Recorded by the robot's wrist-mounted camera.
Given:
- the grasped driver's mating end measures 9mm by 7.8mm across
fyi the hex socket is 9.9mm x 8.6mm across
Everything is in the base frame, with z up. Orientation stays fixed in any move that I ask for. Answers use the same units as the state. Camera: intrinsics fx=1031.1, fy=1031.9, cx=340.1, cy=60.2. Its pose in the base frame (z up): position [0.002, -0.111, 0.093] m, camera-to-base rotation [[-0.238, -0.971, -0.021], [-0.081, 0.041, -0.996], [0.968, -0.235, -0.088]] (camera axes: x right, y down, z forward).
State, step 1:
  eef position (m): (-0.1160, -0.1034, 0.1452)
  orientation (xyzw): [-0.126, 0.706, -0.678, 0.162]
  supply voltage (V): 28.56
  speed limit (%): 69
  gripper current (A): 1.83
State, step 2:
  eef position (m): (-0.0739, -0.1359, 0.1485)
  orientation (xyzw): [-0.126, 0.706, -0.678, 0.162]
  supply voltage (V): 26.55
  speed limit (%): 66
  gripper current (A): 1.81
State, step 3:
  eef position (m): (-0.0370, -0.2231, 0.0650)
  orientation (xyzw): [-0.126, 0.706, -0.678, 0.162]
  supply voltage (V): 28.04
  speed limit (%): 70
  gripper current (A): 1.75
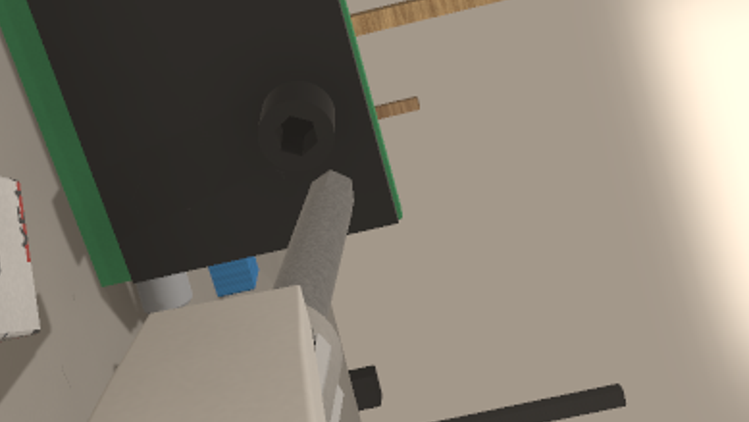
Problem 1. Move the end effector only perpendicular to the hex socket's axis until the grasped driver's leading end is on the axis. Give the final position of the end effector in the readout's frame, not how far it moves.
(-0.0339, -0.2221, 0.0573)

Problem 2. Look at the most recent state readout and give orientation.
[-0.126, 0.706, -0.678, 0.162]

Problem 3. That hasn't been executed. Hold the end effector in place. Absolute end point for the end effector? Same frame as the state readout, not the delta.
(-0.0370, -0.2231, 0.0650)
